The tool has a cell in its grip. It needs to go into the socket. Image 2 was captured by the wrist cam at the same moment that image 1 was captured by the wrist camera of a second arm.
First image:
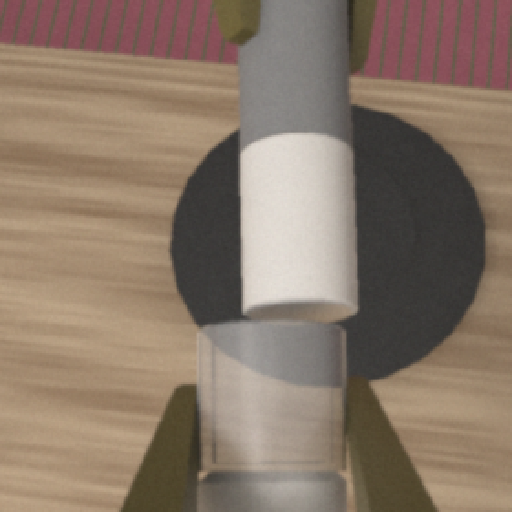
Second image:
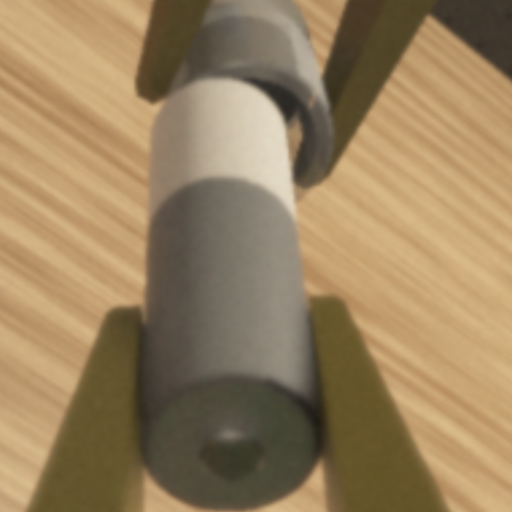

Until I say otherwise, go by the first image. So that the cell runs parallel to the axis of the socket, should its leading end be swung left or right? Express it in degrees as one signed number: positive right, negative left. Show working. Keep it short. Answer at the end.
Leading end at [300, 314]
30 mm back along its center line: [294, 83]
If it were straight, that would be at [299, 77]
The difference has a component of 4.7 px left
At about 7.88 px/mm, that's 4.7 / 7.88 = 0.6 mm
Its rear end leans asin(0.6 / 30) = 1° that way, so its leading end points right
Final answer: -1
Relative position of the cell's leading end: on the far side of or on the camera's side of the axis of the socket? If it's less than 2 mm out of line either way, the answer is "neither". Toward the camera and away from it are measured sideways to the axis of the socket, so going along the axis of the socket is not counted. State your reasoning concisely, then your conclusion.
The first image: leading end at [300, 314], socket at [271, 330]
The second image: leading end at [218, 140], socket at [248, 143]
Let g be the gap along the axis, d the offset away from the first image's camera, and s the offset to the right in the first image
s ≈ 3.6 mm
In the first image it looks 2.1 mm out along the axis: 0.99 g - 0.15 d = 2.1
In the second image it looks -0.8 mm out along the axis: 0.42 g + 0.69 d - 0.59 s = -0.8
Solving: g = 2.2 mm, d = 0.6 mm
Final answer: neither
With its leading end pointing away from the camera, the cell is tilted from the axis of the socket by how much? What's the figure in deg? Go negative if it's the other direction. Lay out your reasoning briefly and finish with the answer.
Leading end at [300, 314]
30 mm back along its center line: [294, 83]
If it were straight, that would be at [299, 77]
The difference has a component of 5.9 px away from the camera
At about 3.32 px/mm, that's 5.9 / 3.32 = 1.8 mm
Its rear end leans asin(1.8 / 30) = 3° that way, so its leading end points towards the camera
Final answer: -3
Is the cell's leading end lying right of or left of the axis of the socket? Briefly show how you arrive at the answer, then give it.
Leading end at [300, 314], socket at [271, 330]
Gap along the axis ≈ 2.2 mm
Pushed straight in, it lands at [300, 331]
Its miss has a component of 29.0 px right
Scale that way ≈ 8.04 px/mm
Offset = 29.0 / 8.04 = 3.6 mm
Final answer: Right
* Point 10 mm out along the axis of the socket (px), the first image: [271, 251]
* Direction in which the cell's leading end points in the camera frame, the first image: [0.03, 0.99, -0.10]
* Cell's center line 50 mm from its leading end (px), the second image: [231, 448]
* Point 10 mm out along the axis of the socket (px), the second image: [253, 185]
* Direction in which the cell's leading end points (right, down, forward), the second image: [-0.04, -0.64, 0.77]
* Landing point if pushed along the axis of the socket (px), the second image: [217, 131]
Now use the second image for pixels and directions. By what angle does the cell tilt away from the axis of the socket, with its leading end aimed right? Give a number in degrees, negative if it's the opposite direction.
1
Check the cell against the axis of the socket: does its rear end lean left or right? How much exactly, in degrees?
Left, 1 degree
